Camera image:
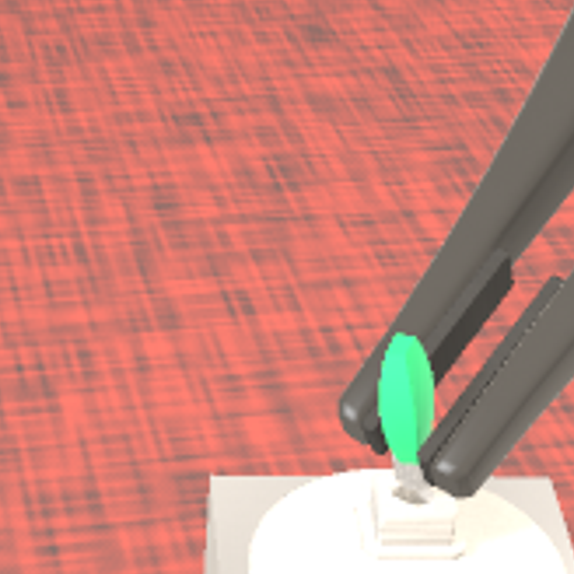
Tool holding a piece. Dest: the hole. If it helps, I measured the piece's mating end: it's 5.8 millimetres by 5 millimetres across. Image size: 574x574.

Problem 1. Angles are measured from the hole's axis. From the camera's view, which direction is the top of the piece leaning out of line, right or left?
Left
